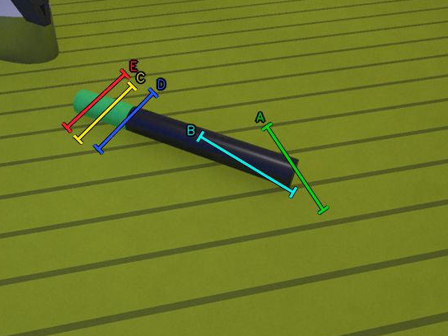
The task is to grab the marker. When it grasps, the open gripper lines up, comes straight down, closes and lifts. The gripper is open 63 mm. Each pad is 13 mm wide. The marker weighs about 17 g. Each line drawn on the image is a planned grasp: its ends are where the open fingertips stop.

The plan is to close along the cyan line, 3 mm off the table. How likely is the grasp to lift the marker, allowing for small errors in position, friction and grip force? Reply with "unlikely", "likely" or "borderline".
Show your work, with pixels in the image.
Open fingertips: (200, 136) and (293, 192)
Way in: a finger hits the marker at (193, 126).
Answer: unlikely
